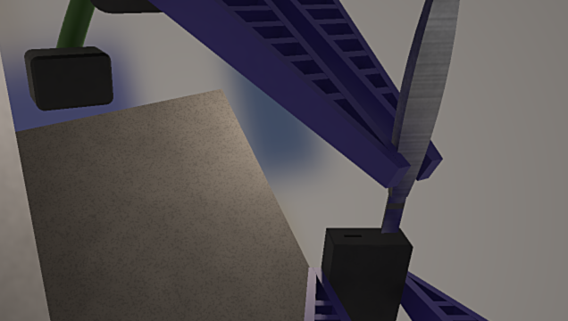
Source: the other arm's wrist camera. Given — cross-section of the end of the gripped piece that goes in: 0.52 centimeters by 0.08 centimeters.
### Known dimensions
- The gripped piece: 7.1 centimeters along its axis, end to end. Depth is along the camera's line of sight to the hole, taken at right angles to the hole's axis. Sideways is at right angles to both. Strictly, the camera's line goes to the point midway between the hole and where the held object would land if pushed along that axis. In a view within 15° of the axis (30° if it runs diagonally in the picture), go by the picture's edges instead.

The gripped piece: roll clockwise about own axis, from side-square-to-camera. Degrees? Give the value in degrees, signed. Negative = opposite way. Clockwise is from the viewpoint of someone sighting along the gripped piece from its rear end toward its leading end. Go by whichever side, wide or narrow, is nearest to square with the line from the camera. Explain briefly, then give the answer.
Across its leading end, its midline runs from (380, 232) to (397, 231)
Square to the camera, that would run from (380, 230) to (398, 233)
So it's rolled about 26° anticlockwise
Answer: -26
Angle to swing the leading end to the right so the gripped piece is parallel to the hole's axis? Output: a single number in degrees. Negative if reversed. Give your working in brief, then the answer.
Leading end at (389, 232)
50 mm back along its center line: (427, 66)
If it were straight, that would be at (423, 62)
The difference has a component of 3.7 px to the right
At about 4.29 px/mm, that's 3.7 / 4.29 = 0.9 mm
Its rear end leans asin(0.9 / 50) = 1° that way, so its leading end points to the left
Answer: 1
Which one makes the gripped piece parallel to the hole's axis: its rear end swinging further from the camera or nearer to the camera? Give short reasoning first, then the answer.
If it were straight, the gripped piece would be seen about 62° from end-on
It's seen about 57° from end-on
Its rear end leans 62 - 57 = 5° nearer to the camera, so its leading end points further from the camera
Answer: Further
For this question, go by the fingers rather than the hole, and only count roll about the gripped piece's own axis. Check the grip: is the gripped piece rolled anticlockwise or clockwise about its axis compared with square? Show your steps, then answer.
Across its leading end, its midline runs from (380, 232) to (397, 231)
Square in the fingers, that would run from (382, 234) to (395, 229)
So it's rolled about 25° clockwise
Answer: Clockwise
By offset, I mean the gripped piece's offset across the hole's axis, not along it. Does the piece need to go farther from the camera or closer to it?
Farther from the camera, by 9.0 mm.
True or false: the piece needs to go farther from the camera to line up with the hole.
True
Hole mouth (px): (352, 236)
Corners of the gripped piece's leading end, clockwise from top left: (380, 231), (397, 230), (397, 232), (381, 233)
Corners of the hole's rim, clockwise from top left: (343, 234), (361, 235), (362, 237), (344, 237)
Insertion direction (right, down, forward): [-0.01, 0.89, 0.47]
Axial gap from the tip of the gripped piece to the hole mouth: 8.6 mm
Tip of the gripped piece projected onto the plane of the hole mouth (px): (384, 255)
